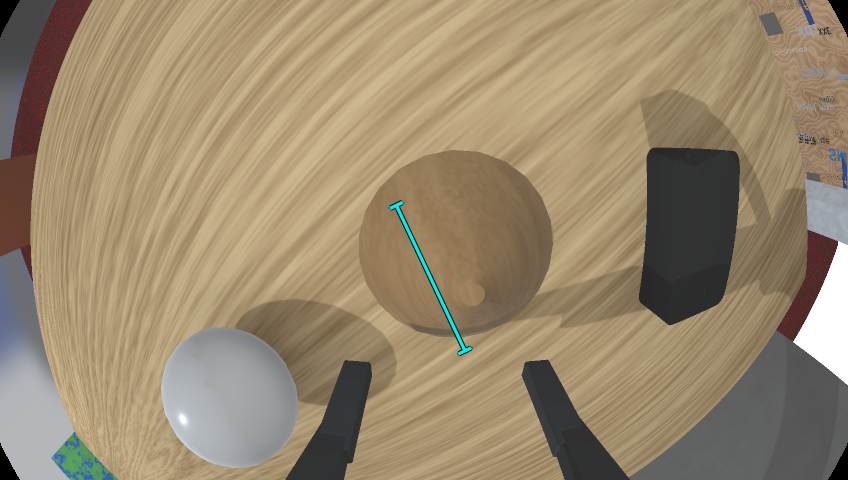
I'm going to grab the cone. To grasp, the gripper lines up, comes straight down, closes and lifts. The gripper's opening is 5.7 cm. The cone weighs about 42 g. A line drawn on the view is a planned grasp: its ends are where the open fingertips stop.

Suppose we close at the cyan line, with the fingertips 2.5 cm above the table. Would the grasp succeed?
No
